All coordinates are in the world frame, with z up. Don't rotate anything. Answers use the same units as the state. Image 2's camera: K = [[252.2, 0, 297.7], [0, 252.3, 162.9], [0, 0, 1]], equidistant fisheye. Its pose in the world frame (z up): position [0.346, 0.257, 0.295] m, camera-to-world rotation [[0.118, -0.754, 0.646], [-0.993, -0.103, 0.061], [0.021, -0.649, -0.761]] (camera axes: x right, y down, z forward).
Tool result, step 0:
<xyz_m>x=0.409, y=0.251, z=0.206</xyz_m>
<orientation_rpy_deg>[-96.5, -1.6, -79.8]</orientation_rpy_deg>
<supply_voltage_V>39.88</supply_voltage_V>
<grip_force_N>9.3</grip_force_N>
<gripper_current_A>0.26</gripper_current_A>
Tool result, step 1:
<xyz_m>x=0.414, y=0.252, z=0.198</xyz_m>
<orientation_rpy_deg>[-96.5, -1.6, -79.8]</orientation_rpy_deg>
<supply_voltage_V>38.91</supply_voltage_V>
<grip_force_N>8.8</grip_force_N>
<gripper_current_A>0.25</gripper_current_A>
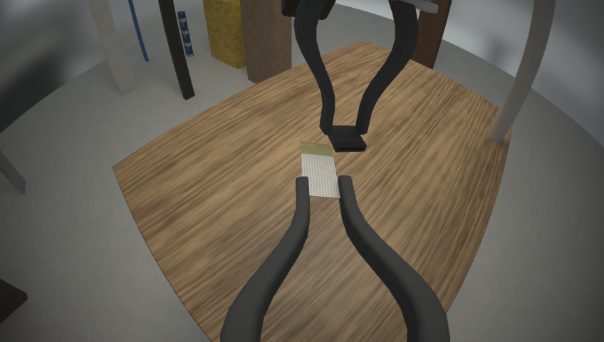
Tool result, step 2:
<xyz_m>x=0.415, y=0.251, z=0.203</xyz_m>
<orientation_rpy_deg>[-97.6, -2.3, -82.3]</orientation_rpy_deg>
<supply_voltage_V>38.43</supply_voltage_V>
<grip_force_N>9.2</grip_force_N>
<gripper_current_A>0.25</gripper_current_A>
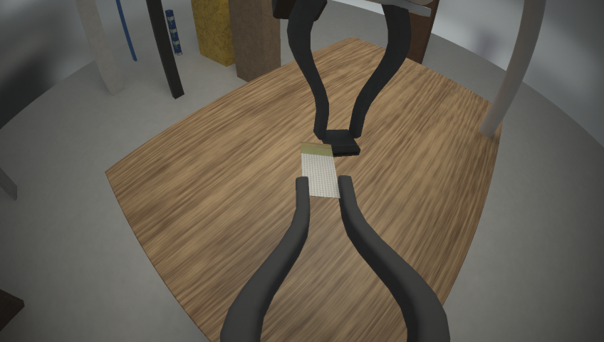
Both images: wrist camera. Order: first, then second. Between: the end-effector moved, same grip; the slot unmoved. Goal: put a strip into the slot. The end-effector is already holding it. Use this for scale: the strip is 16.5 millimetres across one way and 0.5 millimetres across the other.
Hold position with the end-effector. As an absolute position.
x=0.415, y=0.251, z=0.203
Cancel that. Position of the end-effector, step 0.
x=0.409, y=0.251, z=0.206
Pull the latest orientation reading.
[-97.6, -2.3, -82.3]
